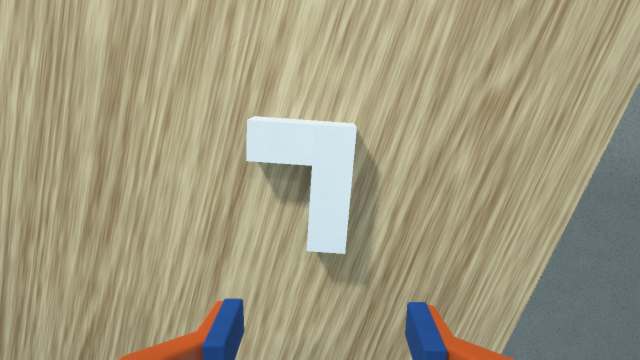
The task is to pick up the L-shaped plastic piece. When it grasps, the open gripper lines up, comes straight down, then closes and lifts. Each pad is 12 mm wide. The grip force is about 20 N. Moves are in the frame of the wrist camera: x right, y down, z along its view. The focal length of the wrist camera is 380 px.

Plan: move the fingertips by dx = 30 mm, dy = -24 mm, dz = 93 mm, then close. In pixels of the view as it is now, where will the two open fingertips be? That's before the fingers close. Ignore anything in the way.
[322, 223] and [419, 224]

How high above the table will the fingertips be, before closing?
11 mm

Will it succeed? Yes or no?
No

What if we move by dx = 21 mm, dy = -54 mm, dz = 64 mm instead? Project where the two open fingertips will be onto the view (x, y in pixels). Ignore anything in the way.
[305, 173] and [417, 175]

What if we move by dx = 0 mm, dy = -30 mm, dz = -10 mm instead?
[237, 238] and [412, 241]
